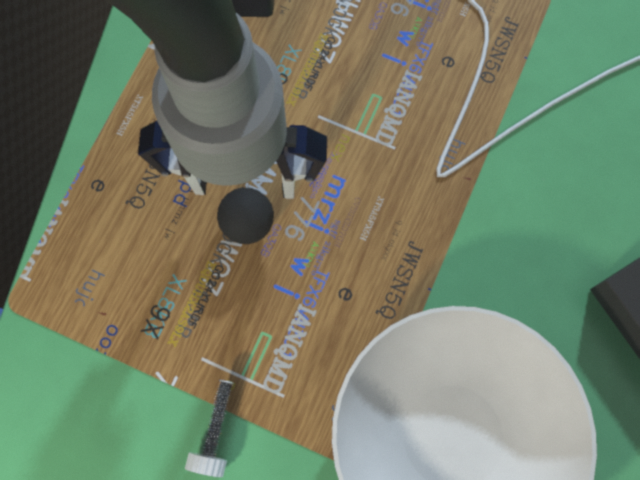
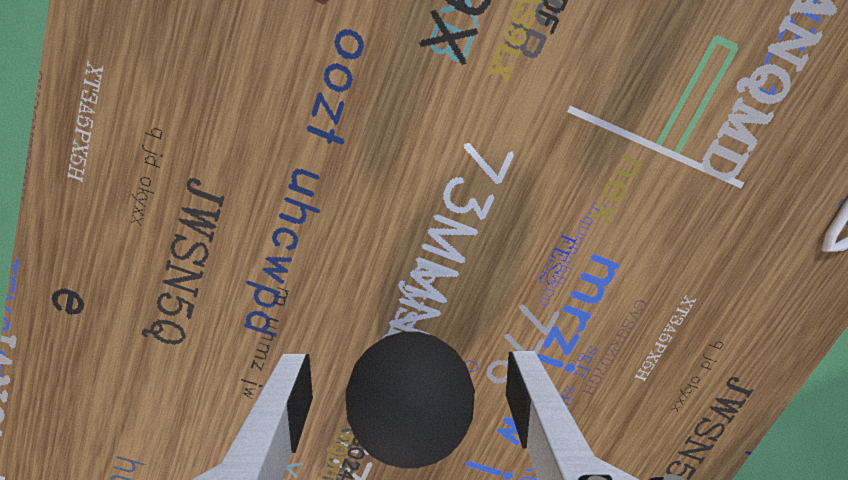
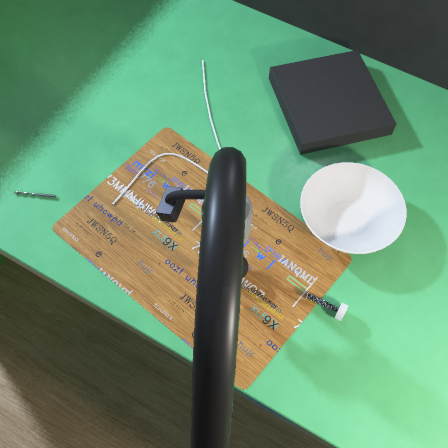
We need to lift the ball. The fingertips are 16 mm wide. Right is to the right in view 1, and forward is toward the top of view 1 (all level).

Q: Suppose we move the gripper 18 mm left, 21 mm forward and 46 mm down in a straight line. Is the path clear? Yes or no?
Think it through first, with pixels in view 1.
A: Path of the gripper's tip: (245, 186) to (229, 180)
Height above the table: 37 mm to -9 mm
After 44 mm, a finger hits the table at (269, 173).
Answer: No
